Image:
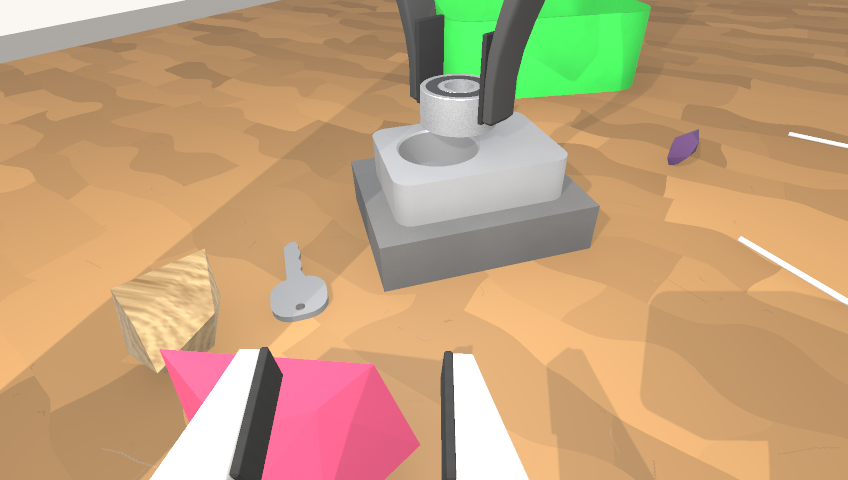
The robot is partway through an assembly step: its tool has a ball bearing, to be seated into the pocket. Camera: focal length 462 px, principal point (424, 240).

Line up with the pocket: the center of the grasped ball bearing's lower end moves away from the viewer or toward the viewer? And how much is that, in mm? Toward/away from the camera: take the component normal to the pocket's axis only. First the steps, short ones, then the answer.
Leading end at (458, 121), pocket at (438, 146)
Gap along the axis ≈ 5.0 mm
Pushed straight in, it lands at (457, 131)
Its miss has a component of 15.0 px away from the viewer
Scale that way ≈ 0.92 px/mm
Offset = 15.0 / 0.92 = 16.3 mm
So: Toward, 16.3 mm
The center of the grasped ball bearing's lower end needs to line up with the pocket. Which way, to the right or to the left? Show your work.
Leading end at (458, 121), pocket at (438, 146)
Gap along the axis ≈ 5.0 mm
Pushed straight in, it lands at (457, 131)
Its miss has a component of 19.7 px to the right
Scale that way ≈ 2.11 px/mm
Offset = 19.7 / 2.11 = 9.3 mm
So: Left
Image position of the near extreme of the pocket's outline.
(437, 165)
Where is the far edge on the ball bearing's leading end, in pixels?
(457, 107)
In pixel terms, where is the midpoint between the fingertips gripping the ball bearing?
(459, 108)
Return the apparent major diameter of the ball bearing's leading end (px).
75 px
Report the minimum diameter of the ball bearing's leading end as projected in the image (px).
29 px
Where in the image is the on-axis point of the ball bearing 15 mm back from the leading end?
(459, 90)
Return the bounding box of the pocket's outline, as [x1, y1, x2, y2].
[398, 129, 478, 165]
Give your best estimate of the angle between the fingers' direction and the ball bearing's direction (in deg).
0°
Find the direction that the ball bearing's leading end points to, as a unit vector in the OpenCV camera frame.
[0.01, 0.80, 0.60]
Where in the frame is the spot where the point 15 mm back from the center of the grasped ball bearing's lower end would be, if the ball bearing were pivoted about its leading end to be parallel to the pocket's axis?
(458, 90)
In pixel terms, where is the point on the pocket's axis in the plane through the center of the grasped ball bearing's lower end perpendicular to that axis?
(438, 136)
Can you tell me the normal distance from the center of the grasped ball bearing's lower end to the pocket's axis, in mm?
18.8 mm
